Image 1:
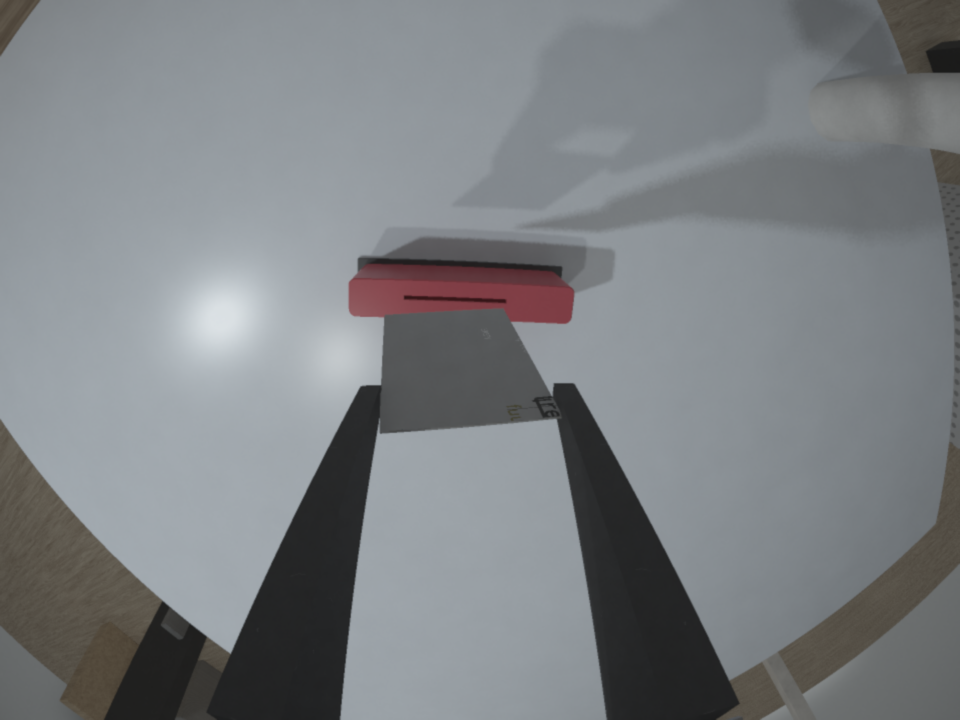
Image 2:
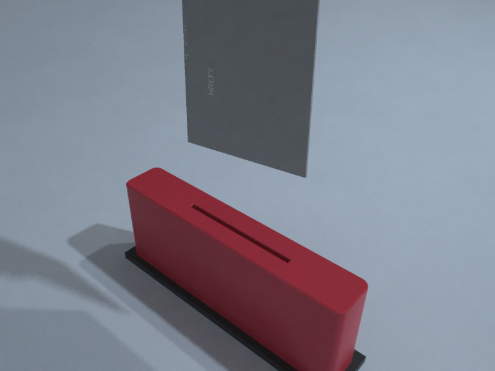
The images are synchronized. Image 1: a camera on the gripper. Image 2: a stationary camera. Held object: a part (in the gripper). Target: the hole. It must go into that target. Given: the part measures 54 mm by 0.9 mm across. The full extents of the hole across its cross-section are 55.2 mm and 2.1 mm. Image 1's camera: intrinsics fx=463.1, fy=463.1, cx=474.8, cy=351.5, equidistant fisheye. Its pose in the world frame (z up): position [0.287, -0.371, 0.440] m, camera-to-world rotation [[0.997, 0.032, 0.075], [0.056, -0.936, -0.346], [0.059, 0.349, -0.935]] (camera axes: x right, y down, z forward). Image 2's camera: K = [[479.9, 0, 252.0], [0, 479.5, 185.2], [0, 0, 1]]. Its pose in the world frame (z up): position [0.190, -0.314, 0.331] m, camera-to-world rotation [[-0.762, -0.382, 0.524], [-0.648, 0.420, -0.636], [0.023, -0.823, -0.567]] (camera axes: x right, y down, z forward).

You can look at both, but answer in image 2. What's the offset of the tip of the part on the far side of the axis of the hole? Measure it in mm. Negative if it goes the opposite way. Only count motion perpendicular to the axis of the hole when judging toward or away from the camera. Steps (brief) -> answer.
Image 2: tip at (242, 158), hole at (237, 230)
Image 1: tip at (444, 311), hole at (455, 299)
Let g be the gap along the axis, d the offset away from image 2's camera, and s the offset to the right in image 2
s ≈ 1.9 mm
In image 2 it looks 26.4 mm out along the axis: 0.77 g + 0.64 d = 26.4
In image 1 it looks 5.3 mm out along the axis: 0.24 g + 0.8 d + 0.55 s = 5.3
Solving: g = 39.8 mm, d = -6.6 mm
Final answer: -6.6

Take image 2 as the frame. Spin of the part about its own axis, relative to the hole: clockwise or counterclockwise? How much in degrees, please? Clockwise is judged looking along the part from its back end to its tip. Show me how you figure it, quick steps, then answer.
Across its tip, its midline runs from (191, 142) to (302, 176)
Matched to the hole, that would run from (194, 141) to (300, 178)
So it's rolled about 3° counterclockwise
Final answer: counterclockwise, 3°

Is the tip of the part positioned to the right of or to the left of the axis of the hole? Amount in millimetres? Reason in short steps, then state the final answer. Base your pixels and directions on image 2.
Tip at (242, 158), hole at (237, 230)
Gap along the axis ≈ 40.2 mm
Pushed straight in, it lands at (241, 241)
Its miss has a component of 4.5 px right
Scale that way ≈ 2.39 px/mm
Offset = 4.5 / 2.39 = 1.9 mm
Final answer: right, 1.9 mm

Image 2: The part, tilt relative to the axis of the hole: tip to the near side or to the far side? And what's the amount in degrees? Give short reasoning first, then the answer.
If it were straight, the part would be seen about 59° from end-on
It's seen about 68° from end-on
Its back end leans 68 - 59 = 9° to the far side, so its tip points to the near side
Final answer: near side, 9°
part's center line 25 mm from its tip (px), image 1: (450, 335)
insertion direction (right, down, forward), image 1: [-0.06, -0.35, 0.94]
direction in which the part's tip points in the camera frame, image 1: [-0.16, -0.46, 0.88]
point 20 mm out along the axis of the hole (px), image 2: (237, 192)
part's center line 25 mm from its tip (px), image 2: (243, 91)
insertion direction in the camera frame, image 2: [-0.02, 0.82, 0.57]
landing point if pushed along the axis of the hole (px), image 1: (444, 291)
